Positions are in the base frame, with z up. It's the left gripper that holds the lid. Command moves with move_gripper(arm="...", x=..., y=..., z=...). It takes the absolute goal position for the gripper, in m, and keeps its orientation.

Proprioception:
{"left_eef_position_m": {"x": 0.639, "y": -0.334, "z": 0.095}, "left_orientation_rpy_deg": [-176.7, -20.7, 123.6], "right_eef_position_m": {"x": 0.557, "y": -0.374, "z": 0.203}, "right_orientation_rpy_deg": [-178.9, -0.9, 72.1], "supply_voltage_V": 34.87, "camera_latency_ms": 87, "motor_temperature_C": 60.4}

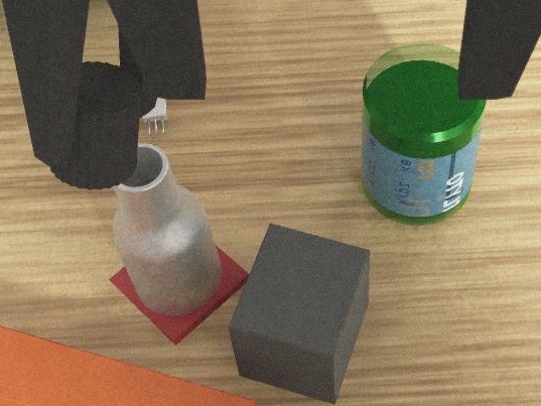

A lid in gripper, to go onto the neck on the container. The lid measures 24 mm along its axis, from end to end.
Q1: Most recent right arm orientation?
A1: [-178.9, -0.9, 72.1]
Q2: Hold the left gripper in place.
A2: move_gripper(arm="left", x=0.639, y=-0.334, z=0.095)
